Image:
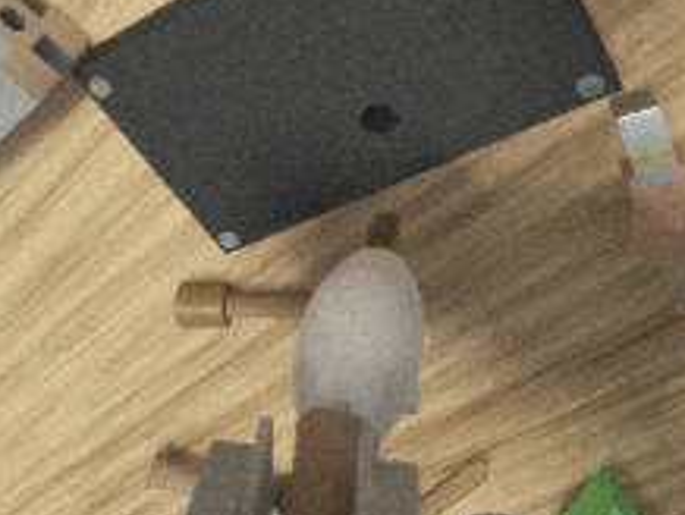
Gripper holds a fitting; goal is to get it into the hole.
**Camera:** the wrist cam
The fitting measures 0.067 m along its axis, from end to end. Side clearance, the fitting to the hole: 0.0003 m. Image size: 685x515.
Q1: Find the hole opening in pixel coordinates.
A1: (379, 119)

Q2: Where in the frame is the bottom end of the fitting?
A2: (389, 227)

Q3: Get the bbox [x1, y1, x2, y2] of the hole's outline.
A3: [361, 104, 398, 134]

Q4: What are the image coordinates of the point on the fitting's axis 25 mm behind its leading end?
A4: (364, 327)

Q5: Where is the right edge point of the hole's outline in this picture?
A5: (398, 121)

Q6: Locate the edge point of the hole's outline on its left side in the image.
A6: (361, 118)

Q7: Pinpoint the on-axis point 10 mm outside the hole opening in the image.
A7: (377, 145)

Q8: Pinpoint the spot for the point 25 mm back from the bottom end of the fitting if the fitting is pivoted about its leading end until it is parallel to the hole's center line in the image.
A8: (383, 335)

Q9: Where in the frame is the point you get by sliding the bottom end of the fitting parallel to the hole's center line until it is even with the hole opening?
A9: (395, 122)

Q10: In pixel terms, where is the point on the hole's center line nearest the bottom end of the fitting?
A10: (370, 224)

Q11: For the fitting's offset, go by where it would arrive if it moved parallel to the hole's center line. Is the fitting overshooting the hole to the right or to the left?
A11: right

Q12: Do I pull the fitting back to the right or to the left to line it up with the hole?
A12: left

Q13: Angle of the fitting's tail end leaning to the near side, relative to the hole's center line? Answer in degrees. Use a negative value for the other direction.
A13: 2
